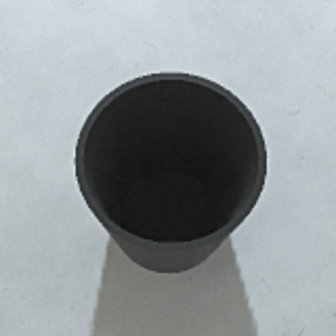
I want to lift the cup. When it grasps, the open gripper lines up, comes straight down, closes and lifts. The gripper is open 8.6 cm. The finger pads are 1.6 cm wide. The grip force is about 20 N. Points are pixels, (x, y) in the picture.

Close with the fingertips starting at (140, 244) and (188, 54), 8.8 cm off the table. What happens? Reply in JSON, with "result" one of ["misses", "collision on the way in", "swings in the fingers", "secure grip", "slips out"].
{"result": "misses"}
